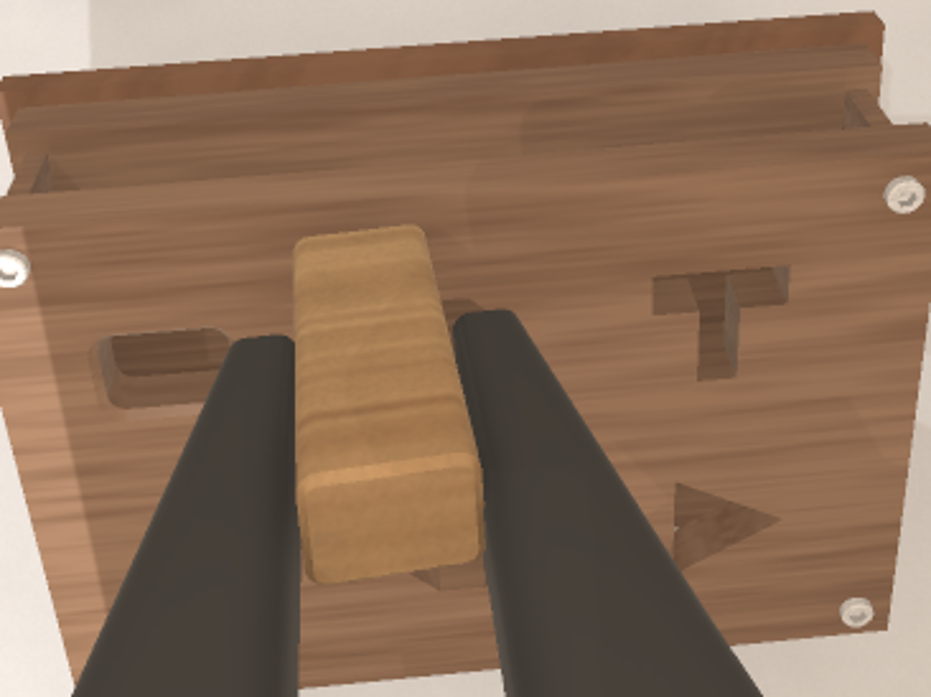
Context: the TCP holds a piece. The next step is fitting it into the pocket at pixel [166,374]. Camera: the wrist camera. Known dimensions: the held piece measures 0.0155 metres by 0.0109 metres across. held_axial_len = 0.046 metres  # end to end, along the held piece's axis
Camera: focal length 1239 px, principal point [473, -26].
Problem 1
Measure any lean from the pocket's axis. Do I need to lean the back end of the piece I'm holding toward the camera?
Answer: No.
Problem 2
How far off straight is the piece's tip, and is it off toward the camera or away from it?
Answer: 11°, away from the camera
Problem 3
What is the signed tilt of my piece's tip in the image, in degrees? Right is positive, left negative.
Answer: -2°
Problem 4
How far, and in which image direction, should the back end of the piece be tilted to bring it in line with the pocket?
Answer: 2° to the left
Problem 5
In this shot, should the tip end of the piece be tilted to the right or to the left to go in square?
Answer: It should be tilted to the right.
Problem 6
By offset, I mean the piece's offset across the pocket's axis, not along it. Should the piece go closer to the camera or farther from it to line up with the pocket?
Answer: Farther
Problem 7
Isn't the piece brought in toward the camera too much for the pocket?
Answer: Yes
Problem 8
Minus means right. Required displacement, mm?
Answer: 22.2 mm
